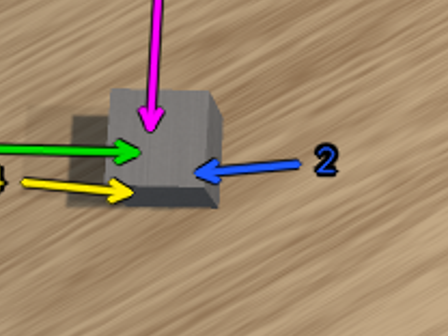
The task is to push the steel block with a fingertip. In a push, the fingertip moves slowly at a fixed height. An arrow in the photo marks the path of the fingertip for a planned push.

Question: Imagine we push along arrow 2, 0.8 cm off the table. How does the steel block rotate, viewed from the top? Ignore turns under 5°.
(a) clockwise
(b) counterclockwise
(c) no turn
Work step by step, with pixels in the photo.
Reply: The push goes from [296, 164] to [198, 173].
In the photo, it goes mostly left.
The center of mass is at [166, 150].
The push's line passes below the center of mass.
Pushing left, below the center of mass, turns it clockwise.
Answer: a
